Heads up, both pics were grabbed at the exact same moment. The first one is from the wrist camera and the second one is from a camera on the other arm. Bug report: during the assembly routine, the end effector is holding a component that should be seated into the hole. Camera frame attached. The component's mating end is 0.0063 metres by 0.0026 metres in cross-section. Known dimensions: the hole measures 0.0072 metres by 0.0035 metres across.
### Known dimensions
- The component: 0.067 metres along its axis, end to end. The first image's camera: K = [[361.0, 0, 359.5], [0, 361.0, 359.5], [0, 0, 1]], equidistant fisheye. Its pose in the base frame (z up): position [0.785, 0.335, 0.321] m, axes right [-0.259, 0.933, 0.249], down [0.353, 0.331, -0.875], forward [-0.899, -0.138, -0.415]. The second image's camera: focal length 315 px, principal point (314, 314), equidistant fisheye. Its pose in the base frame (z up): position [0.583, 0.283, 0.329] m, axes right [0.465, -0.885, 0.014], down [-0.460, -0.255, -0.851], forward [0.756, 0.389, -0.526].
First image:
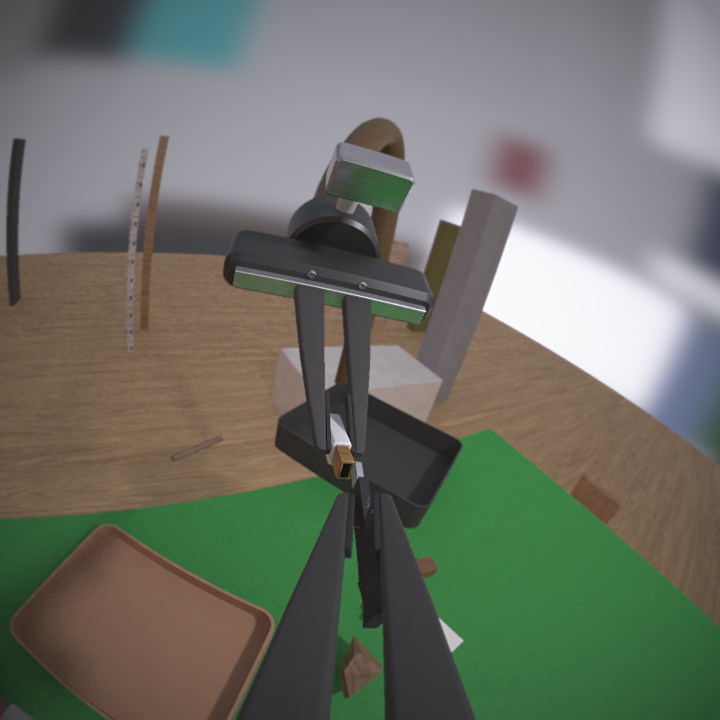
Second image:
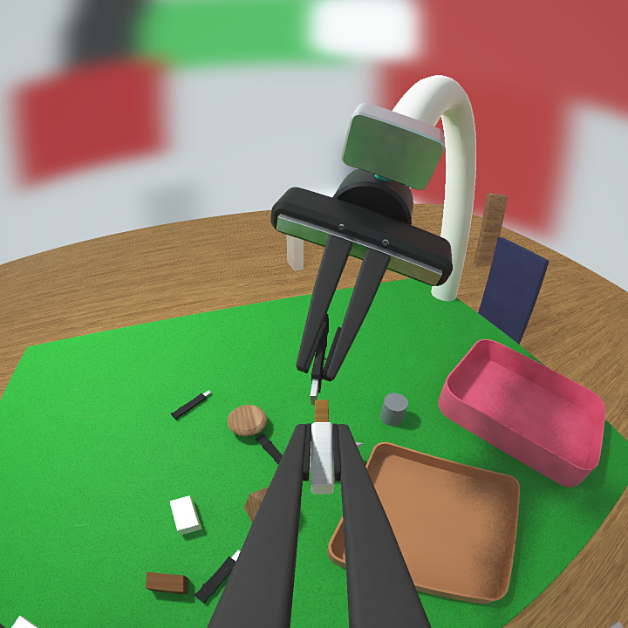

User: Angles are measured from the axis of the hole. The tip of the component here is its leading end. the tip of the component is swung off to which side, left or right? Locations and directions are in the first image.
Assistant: right

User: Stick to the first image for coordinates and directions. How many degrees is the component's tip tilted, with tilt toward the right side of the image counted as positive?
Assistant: 10.2°

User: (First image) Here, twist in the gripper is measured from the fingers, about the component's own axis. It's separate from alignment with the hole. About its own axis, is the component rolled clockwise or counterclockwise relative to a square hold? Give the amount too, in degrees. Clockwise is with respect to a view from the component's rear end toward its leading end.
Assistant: clockwise, 18.1°

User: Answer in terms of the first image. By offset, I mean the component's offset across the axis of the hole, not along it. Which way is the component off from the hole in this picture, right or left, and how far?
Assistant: Right, 4.6 mm

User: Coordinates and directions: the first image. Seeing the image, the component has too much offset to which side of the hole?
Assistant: The right

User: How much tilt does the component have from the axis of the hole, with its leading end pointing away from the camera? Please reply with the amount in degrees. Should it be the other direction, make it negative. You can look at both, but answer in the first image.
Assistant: -6.6

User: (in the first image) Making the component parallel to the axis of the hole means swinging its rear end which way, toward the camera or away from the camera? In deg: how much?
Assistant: toward, 6.6°
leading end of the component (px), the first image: (356, 466)
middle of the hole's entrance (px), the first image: (345, 470)
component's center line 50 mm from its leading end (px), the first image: (370, 573)
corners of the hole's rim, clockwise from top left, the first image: (343, 463), (351, 463), (347, 477), (339, 477)
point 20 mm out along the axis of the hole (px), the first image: (356, 501)
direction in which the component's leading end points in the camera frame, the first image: [-0.10, -0.47, 0.87]
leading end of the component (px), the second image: (313, 400)
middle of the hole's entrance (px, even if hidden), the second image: (321, 405)
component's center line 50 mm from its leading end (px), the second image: (322, 338)
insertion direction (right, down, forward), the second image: [0.00, 0.65, -0.76]
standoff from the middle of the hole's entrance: 0.8 mm
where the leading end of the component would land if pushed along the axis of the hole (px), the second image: (313, 402)
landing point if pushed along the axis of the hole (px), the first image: (355, 465)

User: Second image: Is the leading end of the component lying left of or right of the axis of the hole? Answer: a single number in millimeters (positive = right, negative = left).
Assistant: -3.8

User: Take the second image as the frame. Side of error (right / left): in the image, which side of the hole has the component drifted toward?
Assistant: Left
